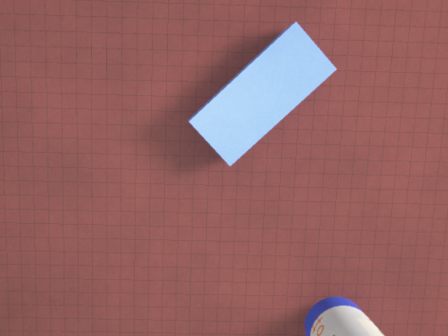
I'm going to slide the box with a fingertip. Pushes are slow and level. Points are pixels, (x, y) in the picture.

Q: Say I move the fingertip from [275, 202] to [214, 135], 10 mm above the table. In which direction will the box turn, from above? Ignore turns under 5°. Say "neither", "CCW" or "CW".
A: CW
